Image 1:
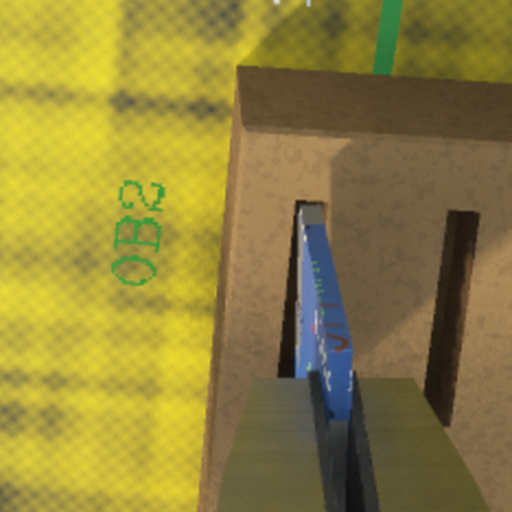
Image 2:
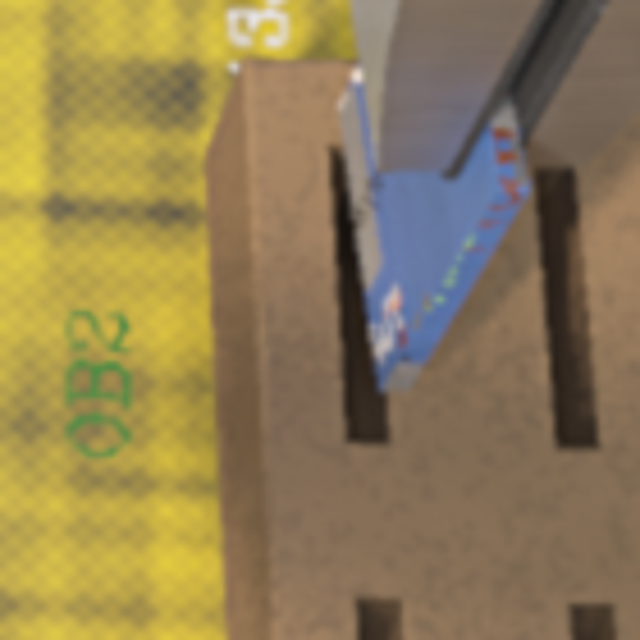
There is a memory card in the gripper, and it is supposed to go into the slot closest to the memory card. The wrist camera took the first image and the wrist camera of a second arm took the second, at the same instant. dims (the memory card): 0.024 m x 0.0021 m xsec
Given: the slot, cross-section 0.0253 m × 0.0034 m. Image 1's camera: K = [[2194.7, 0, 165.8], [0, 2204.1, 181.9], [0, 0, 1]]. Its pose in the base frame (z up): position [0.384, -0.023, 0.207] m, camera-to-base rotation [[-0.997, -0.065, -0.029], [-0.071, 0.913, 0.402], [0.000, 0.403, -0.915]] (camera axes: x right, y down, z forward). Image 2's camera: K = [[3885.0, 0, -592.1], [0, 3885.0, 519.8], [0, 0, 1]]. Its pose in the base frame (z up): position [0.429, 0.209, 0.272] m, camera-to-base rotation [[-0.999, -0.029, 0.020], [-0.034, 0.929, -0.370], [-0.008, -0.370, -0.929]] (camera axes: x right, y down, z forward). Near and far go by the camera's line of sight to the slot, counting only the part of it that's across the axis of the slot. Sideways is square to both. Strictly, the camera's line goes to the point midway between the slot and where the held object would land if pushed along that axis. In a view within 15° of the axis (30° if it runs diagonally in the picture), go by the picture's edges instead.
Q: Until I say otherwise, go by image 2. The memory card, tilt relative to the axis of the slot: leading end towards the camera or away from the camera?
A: Towards
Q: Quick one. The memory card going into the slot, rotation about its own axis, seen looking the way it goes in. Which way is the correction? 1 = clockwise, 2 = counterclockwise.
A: 1
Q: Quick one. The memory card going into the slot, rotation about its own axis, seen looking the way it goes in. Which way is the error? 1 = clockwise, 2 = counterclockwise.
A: 2
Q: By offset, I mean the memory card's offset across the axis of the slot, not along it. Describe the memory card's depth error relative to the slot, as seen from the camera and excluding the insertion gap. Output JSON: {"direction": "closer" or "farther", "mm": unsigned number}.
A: {"direction": "farther", "mm": 2}
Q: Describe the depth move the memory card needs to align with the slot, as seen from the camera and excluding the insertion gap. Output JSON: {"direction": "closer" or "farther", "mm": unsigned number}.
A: {"direction": "closer", "mm": 2}
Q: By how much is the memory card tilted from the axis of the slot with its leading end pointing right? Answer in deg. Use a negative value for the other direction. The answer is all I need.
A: -1
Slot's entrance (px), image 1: (300, 311)
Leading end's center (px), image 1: (306, 312)
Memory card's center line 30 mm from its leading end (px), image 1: (334, 460)
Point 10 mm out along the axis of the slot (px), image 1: (305, 357)
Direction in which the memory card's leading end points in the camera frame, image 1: [-0.02, -0.38, 0.92]
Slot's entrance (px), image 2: (358, 291)
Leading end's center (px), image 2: (372, 247)
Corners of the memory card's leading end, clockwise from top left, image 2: (338, 107), (365, 107), (408, 391), (380, 392)
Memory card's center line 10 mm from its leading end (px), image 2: (406, 185)
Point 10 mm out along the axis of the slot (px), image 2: (388, 234)
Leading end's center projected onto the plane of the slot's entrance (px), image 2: (361, 269)
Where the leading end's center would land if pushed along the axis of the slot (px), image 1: (304, 295)
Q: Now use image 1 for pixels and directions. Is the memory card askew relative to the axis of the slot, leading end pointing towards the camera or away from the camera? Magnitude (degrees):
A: Away, 1°
